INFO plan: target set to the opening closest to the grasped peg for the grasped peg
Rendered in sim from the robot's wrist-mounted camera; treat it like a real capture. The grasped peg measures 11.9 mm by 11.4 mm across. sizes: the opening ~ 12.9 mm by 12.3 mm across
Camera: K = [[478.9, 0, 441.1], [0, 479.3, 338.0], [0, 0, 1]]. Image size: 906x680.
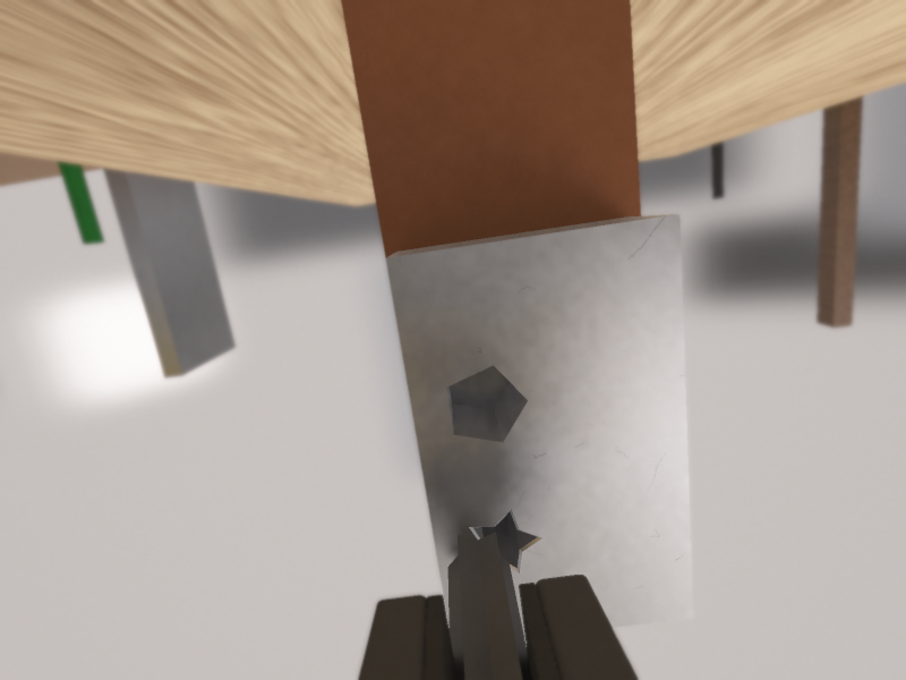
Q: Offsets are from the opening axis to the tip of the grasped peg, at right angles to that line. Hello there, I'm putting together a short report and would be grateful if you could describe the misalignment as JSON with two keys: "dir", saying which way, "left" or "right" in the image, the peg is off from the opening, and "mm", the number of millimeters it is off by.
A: {"dir": "left", "mm": 5.2}

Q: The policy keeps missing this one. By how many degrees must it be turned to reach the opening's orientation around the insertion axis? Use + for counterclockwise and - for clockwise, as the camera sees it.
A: 22°

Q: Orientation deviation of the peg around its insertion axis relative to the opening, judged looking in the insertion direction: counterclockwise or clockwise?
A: clockwise

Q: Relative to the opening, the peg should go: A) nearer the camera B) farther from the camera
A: A

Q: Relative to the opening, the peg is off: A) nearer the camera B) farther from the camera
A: B

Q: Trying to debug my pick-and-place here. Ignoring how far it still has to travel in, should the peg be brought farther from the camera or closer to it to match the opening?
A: Closer
